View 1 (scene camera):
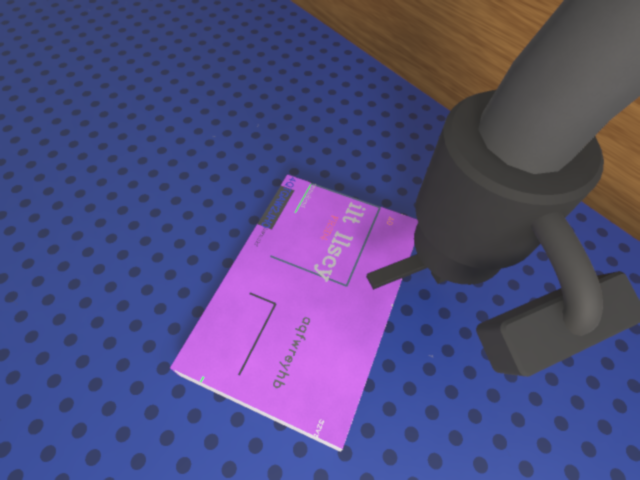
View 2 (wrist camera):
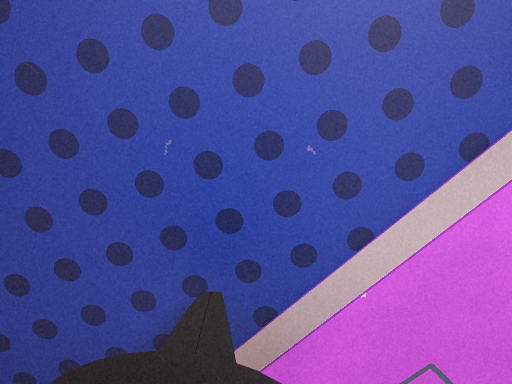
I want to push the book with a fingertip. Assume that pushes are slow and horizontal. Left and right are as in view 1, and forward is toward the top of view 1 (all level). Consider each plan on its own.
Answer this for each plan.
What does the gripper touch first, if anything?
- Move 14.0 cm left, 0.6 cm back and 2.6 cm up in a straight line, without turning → The book
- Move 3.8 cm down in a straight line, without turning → The table
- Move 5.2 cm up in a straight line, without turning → Nothing
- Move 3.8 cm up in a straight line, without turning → Nothing
